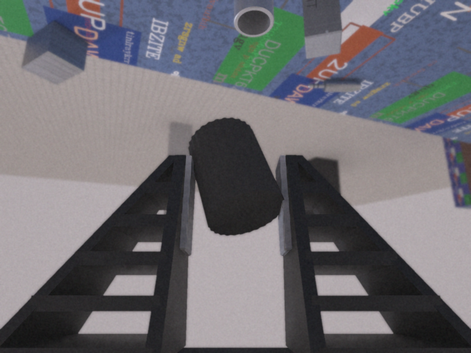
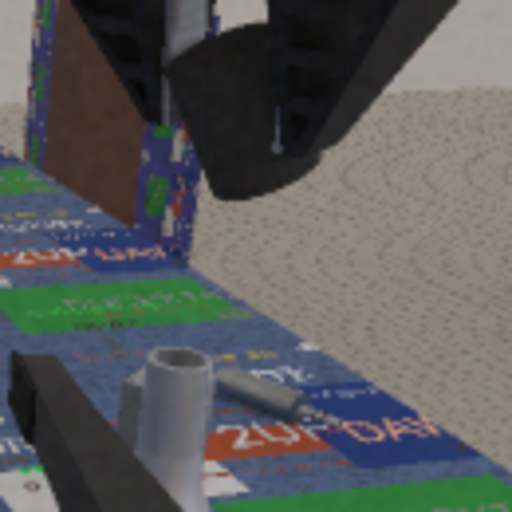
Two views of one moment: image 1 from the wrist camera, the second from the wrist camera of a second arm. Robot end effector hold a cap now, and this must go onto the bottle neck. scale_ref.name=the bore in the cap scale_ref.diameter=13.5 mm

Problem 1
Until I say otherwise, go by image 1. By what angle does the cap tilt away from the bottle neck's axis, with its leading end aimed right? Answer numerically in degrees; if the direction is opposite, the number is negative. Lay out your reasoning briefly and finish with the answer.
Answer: Leading end at (221, 143)
20 mm back along its center line: (241, 200)
If it were straight, that would be at (220, 213)
The difference has a component of 21.8 px right
At about 3.87 px/mm, that's 21.8 / 3.87 = 5.6 mm
Its tail end leans asin(5.6 / 20) = 16° that way, so its leading end points left
Answer: -16
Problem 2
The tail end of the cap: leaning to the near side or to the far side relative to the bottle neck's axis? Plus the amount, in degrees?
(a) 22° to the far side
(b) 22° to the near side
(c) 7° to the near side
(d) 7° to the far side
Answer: b
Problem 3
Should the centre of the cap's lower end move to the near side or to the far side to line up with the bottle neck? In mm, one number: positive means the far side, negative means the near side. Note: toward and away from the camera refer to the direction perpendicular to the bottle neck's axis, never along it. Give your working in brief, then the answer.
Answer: Image 1: leading end at (221, 143), bottle neck at (253, 23)
Image 2: leading end at (266, 174), bottle neck at (180, 358)
Let g be the gap along the axis, d the offset away from image 1's camera, and s the offset to the right in image 1
s ≈ -9.3 mm
In image 1 it looks 30.2 mm out along the axis: 0.74 g + 0.67 d + 0.04 s = 30.2
In image 2 it looks 10.4 mm across the axis (right is positive): 0.6 d - 0.8 s = 10.4
Solving: g = 36.8 mm, d = 4.9 mm
Answer: -4.9
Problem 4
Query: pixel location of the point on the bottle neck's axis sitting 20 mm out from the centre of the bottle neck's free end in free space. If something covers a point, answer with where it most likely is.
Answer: (254, 82)
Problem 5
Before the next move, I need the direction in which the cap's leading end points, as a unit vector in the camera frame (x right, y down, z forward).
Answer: [-0.27, -0.77, 0.58]
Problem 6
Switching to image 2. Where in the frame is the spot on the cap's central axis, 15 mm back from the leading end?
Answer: (237, 97)
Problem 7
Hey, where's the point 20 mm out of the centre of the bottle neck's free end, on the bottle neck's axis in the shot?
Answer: (193, 256)
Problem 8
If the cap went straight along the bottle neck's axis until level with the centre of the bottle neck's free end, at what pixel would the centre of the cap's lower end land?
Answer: (237, 368)
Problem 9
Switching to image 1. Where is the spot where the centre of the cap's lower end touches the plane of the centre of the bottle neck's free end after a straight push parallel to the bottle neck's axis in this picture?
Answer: (223, 35)
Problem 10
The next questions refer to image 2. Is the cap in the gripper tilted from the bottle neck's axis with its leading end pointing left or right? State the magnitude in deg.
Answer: 26° right
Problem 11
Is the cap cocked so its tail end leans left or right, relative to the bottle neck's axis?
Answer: left
